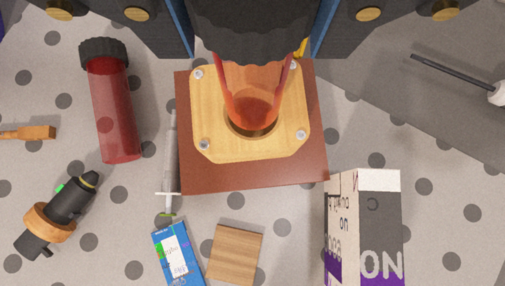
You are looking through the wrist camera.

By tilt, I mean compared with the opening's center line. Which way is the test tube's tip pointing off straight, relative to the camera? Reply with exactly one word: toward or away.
toward
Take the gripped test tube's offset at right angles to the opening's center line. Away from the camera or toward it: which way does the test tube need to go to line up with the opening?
away
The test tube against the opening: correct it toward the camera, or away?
away
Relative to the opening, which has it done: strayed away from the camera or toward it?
toward
